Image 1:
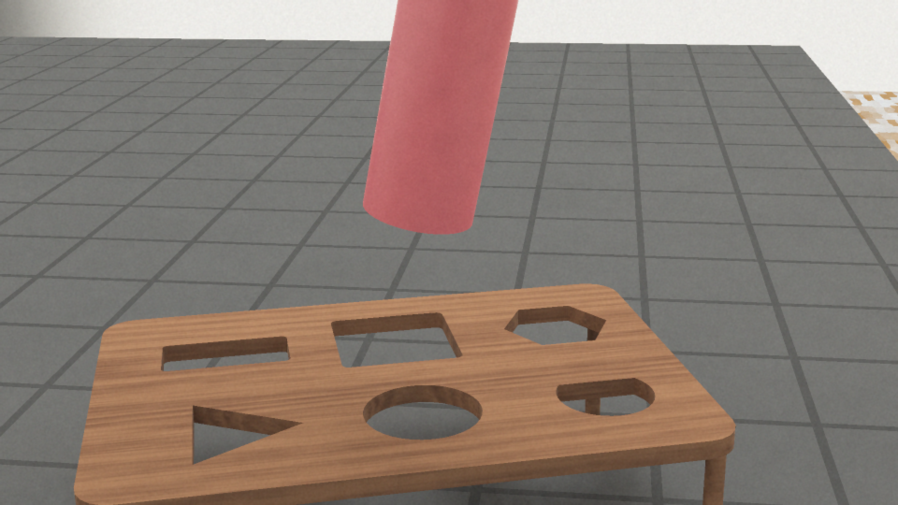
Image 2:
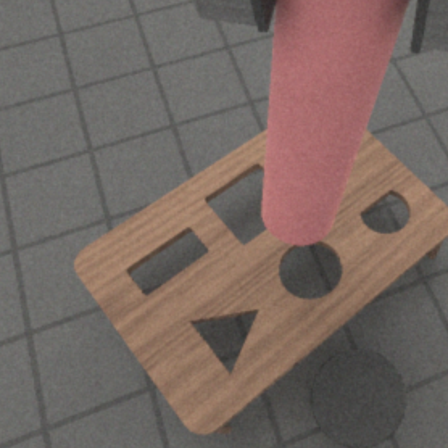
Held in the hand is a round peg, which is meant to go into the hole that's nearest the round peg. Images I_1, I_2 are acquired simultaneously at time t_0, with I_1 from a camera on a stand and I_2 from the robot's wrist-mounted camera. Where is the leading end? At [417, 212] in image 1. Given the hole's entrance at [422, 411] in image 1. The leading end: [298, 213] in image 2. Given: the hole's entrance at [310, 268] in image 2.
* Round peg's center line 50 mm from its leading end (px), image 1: [456, 8]
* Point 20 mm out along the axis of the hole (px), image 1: [421, 338]
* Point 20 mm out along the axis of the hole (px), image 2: [307, 252]
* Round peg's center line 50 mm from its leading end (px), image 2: [317, 119]
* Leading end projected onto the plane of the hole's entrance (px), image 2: [307, 265]
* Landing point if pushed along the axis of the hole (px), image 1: [421, 407]
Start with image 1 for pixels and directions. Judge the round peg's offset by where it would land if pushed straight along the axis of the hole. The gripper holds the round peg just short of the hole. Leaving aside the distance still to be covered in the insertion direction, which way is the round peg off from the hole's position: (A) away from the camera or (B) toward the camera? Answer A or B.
A
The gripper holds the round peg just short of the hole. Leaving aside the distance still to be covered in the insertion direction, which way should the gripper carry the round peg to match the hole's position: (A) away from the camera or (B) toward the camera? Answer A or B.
B
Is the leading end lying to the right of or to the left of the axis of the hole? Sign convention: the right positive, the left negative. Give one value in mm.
-0.3
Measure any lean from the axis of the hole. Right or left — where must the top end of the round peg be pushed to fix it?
It must be pushed to the left.
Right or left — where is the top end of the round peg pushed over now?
It is pushed over to the right.
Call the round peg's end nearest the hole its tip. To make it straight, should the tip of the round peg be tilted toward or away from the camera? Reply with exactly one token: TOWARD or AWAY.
TOWARD
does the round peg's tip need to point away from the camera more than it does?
no
